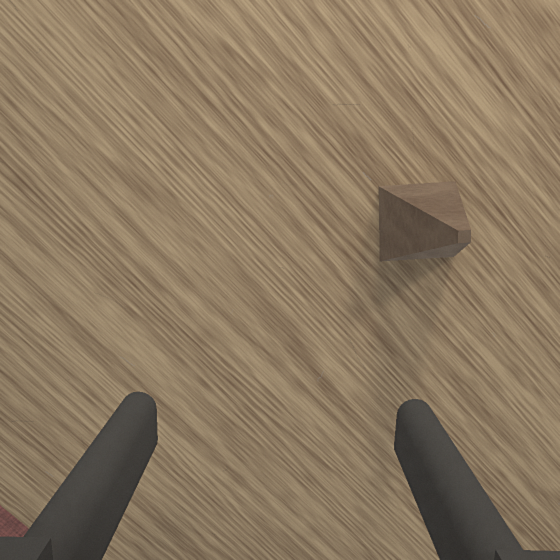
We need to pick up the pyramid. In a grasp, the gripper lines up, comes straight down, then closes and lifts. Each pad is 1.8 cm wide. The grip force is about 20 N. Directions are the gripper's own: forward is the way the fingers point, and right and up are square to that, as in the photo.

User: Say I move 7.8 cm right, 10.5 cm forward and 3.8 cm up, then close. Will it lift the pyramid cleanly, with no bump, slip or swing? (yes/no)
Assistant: yes

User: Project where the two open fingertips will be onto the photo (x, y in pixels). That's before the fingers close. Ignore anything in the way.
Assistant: (376, 239) and (509, 243)

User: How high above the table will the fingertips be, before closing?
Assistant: 4.6 cm
